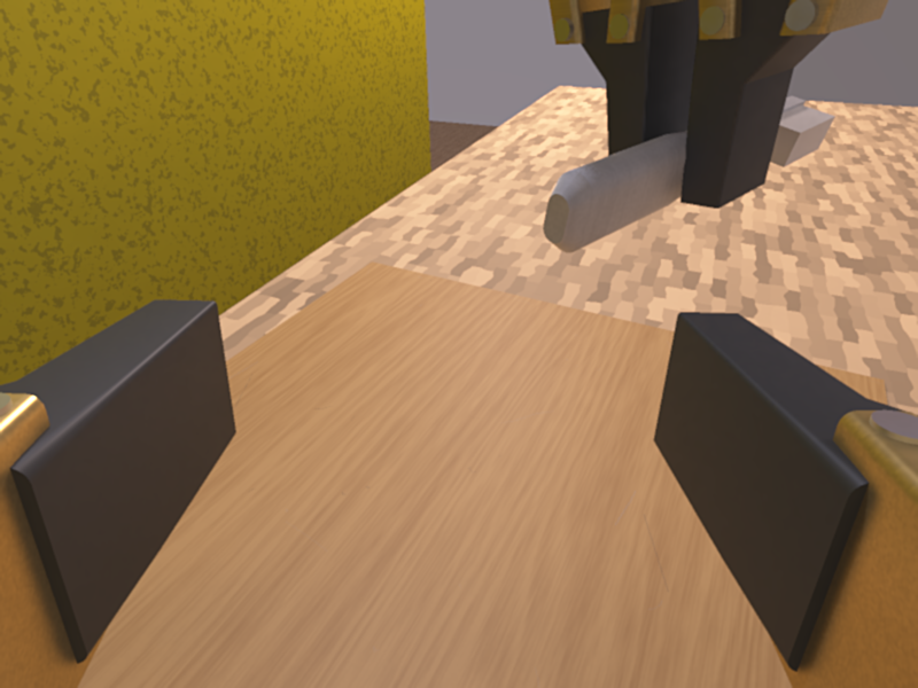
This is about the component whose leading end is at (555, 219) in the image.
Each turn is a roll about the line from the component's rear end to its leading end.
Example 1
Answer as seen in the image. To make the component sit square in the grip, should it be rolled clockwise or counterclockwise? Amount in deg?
16° counterclockwise
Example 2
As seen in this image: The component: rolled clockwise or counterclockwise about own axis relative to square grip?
clockwise
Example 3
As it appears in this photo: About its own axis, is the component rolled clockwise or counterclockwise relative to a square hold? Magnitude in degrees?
16° clockwise
